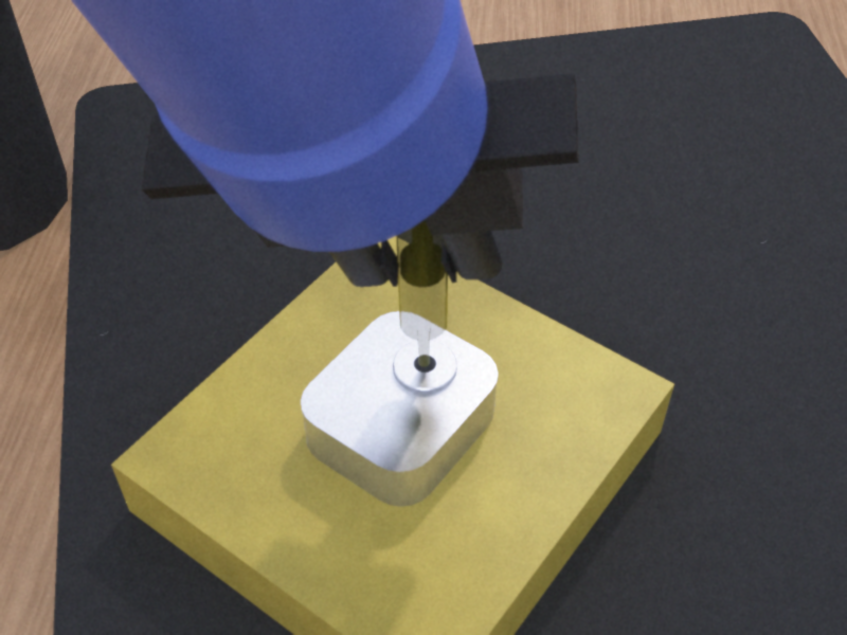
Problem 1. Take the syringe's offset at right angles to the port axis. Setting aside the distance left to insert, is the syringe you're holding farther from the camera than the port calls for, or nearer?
Nearer

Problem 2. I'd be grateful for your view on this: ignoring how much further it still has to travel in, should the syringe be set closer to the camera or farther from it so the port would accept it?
farther
